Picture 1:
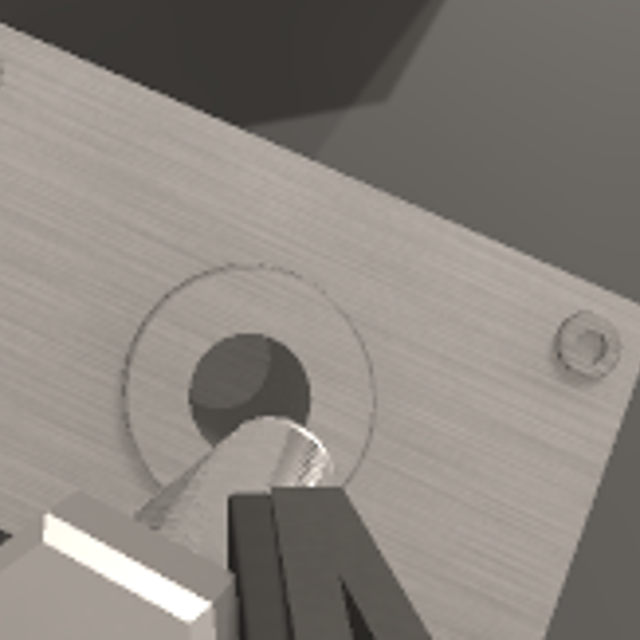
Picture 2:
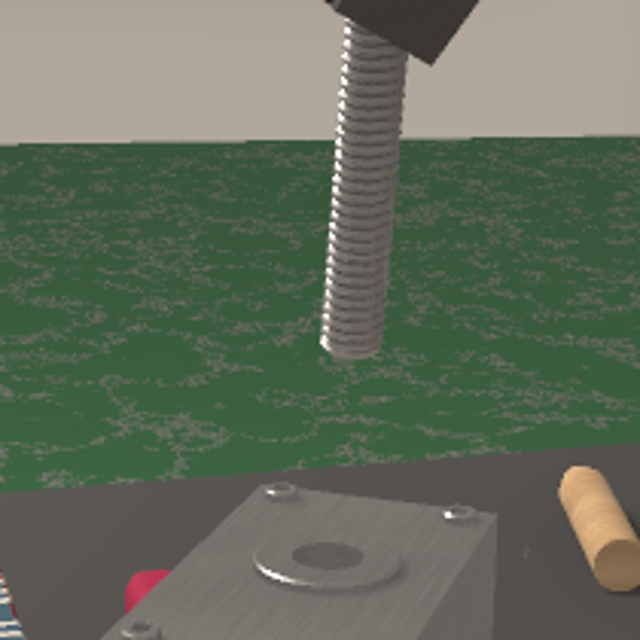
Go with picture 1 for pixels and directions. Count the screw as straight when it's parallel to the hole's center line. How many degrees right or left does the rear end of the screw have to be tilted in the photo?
14.4° right.
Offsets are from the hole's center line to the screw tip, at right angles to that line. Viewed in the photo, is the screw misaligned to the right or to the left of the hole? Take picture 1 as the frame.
Left
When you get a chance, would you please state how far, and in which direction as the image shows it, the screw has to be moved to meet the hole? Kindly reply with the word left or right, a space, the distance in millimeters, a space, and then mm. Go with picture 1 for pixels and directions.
right 1.0 mm
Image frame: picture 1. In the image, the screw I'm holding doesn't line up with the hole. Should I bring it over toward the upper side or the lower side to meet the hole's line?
upper
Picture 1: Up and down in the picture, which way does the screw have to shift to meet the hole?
Up
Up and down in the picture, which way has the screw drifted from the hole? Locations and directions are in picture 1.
Down
